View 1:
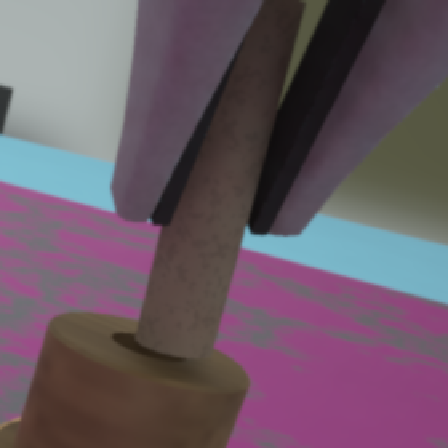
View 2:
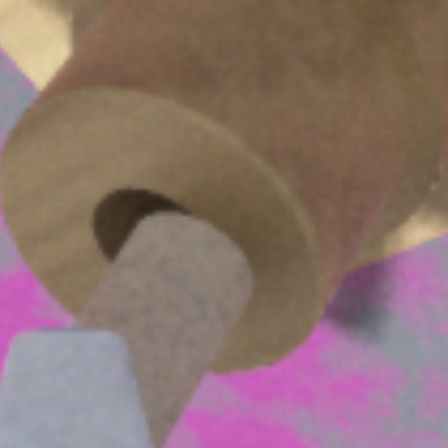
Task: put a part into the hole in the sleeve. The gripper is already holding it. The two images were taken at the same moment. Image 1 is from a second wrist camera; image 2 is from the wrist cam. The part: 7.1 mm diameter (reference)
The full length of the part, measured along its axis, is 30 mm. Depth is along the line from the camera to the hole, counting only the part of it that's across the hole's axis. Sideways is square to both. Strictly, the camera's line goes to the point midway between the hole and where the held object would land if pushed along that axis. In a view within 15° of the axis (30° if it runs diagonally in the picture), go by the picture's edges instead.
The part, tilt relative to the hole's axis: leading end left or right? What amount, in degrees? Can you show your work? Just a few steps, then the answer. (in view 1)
Leading end at (173, 345)
20 mm back along its center line: (228, 126)
If it were straight, that would be at (246, 130)
The difference has a component of 18.8 px left
At about 12.02 px/mm, that's 18.8 / 12.02 = 1.6 mm
Its tail end leans asin(1.6 / 20) = 5° that way, so its leading end points right
So: right, 5 degrees

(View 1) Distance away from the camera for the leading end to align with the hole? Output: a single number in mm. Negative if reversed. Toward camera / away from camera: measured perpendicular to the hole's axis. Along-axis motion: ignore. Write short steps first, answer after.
View 1: leading end at (173, 345), hole at (148, 346)
View 2: leading end at (192, 262), hole at (153, 242)
Let g be the gap along the axis, d the offset away from view 1's camera, and s the offset to the right in view 1
s ≈ 2.1 mm
In view 1 it looks 0.7 mm out along the axis: 0.97 g + 0.25 d = 0.7
In view 2 it looks 2.3 mm across the axis (right is positive): -1.0 d + 0.06 s = 2.3
Solving: g = 1.3 mm, d = -2.2 mm
So: 2.2

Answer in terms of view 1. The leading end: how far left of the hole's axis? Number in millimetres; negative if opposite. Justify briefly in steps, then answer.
Leading end at (173, 345), hole at (148, 346)
Gap along the axis ≈ 1.3 mm
Pushed straight in, it lands at (168, 358)
Its miss has a component of 22.6 px right
Scale that way ≈ 10.83 px/mm
Offset = 22.6 / 10.83 = 2.1 mm
So: -2.1
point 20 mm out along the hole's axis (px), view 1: (218, 138)
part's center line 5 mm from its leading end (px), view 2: (151, 329)
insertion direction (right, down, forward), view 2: [0.45, -0.62, 0.65]
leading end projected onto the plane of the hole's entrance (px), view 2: (202, 247)

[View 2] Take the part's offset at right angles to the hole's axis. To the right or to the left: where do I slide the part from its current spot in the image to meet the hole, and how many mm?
To the left, 2.4 mm
